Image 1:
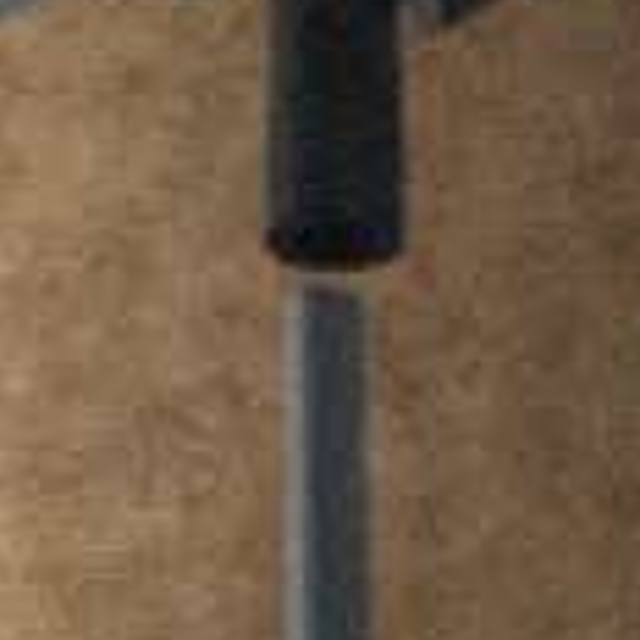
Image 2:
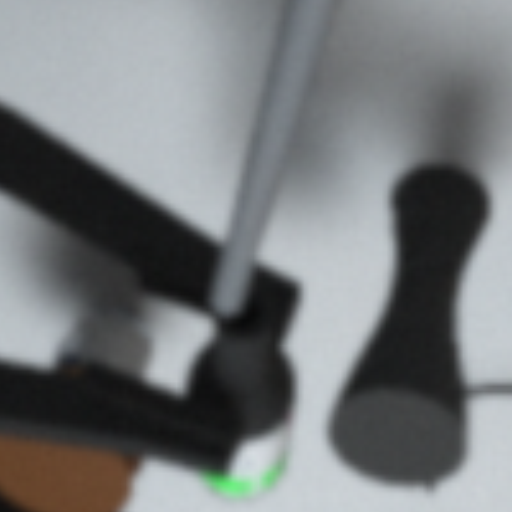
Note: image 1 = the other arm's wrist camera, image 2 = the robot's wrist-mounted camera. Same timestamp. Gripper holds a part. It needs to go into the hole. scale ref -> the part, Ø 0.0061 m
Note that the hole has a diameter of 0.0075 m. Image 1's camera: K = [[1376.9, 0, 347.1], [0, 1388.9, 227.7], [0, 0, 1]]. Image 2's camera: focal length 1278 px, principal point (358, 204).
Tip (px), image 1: (325, 298)
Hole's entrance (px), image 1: (335, 243)
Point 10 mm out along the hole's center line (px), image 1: (335, 355)
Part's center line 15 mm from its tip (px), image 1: (328, 487)
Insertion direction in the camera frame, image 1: [-0.01, -0.90, 0.44]
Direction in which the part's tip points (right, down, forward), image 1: [-0.02, -0.94, 0.35]
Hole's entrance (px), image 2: (242, 312)
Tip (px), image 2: (226, 299)
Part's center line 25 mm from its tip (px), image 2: (240, 250)
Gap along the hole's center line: 6.3 mm
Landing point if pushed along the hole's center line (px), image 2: (226, 310)
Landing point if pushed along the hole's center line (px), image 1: (325, 228)
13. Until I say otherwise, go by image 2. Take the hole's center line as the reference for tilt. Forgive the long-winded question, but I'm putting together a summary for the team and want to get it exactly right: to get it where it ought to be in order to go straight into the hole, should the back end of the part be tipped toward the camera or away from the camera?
Away
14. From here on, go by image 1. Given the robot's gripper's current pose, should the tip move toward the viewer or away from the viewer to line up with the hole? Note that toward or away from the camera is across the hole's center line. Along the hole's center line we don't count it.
Away
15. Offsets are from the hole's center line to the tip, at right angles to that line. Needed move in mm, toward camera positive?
-2.9 mm
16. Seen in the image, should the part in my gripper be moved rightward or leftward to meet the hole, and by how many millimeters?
Rightward, 0.8 mm
